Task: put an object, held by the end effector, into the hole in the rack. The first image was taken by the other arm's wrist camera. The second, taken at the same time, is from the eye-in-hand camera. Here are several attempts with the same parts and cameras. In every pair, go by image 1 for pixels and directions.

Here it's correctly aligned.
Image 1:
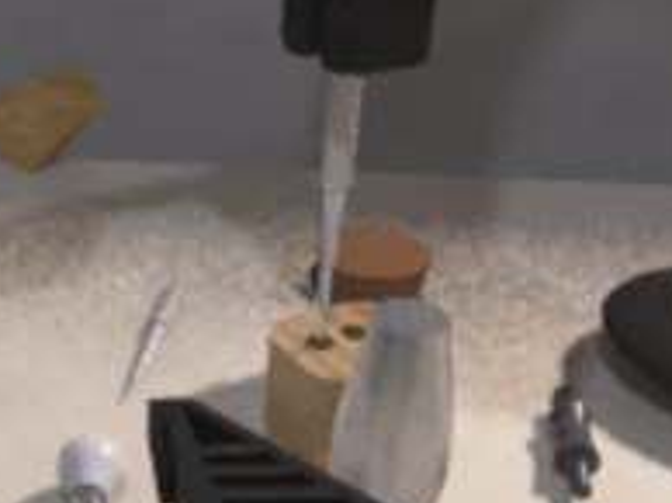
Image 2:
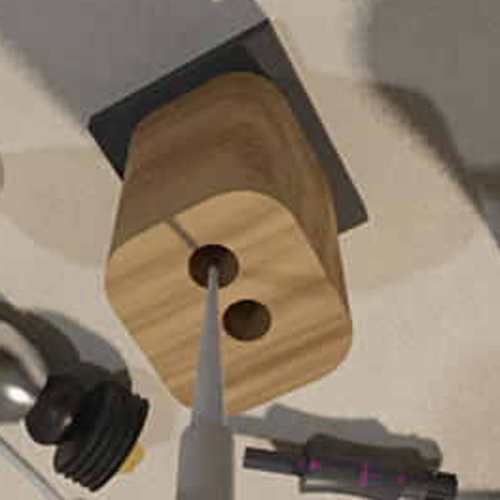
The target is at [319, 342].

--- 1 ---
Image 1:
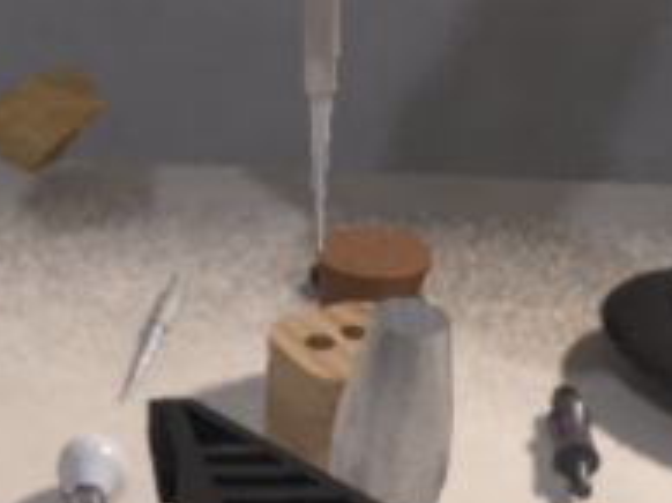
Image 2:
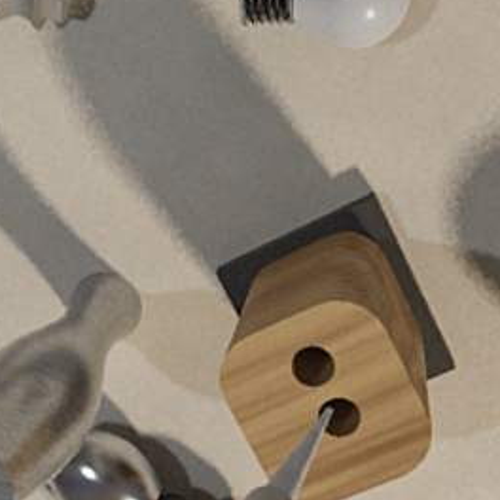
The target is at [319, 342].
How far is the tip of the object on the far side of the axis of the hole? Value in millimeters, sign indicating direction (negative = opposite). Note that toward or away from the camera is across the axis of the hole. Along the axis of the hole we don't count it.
4.0
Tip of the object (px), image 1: [319, 250]
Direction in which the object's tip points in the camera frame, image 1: [0.12, 0.77, 0.62]
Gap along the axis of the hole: 27.1 mm
